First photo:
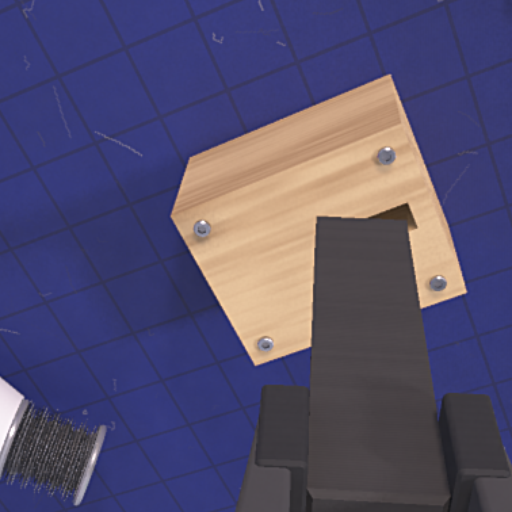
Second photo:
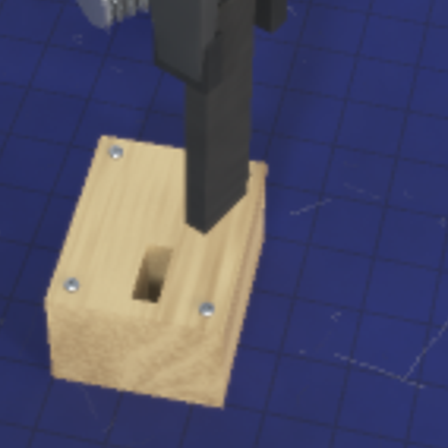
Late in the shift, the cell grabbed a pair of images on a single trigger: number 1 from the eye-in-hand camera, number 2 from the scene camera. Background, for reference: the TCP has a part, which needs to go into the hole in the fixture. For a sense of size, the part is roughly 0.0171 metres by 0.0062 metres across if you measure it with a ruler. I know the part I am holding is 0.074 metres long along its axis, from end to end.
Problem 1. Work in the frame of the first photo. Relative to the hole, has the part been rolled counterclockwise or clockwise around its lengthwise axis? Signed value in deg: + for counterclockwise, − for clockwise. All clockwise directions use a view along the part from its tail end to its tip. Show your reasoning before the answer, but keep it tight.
Across its tip, its midline runs from (319, 228) to (400, 232)
Matched to the hole, that would run from (322, 244) to (398, 216)
So it's rolled about 26° clockwise
So: -26
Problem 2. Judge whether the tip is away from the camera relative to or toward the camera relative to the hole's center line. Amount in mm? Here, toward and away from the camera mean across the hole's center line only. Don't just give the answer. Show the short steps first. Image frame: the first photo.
The first photo: tip at (360, 230), hole at (376, 229)
The second photo: tip at (216, 210), hole at (152, 273)
Let g be the gap along the axis, d the offset away from the first photo's camera, and s the offset to the right in the first photo
s ≈ -3.4 mm
In the first photo it looks -0.1 mm out along the axis: 0.46 g + 0.89 d + 0.02 s = -0.1
In the second photo it looks 16.1 mm across the axis (right is positive): -0.86 d - 0.5 s = 16.1
Solving: g = 32.3 mm, d = -16.7 mm
So: toward, 16.7 mm
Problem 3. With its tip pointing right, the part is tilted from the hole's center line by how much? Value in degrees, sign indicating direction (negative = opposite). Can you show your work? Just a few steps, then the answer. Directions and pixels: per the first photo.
Tip at (360, 230)
50 mm back along its center line: (369, 393)
If it were straight, that would be at (374, 391)
The difference has a component of 5.1 px left
At about 7.02 px/mm, that's 5.1 / 7.02 = 0.7 mm
Its tail end leans asin(0.7 / 50) = 1° that way, so its tip points right
So: 1
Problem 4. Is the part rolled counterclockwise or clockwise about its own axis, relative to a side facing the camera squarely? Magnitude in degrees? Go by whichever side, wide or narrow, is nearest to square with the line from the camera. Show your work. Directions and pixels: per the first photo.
Across its tip, its midline runs from (319, 228) to (400, 232)
Square to the camera, that would run from (319, 233) to (400, 228)
So it's rolled about 7° clockwise
So: clockwise, 7°
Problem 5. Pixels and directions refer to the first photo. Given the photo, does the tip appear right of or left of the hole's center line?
left
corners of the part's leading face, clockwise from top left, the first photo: (320, 217), (401, 222), (399, 243), (319, 239)
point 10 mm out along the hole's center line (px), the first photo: (378, 249)
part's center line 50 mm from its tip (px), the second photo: (219, 69)
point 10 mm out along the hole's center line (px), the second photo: (151, 249)
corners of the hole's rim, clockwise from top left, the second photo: (147, 243), (173, 248), (158, 303), (130, 298)
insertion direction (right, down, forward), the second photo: [-0.04, 0.68, 0.73]
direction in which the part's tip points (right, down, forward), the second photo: [-0.04, 0.70, 0.72]
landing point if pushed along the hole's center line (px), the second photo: (215, 288)
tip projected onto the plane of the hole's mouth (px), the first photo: (354, 164)
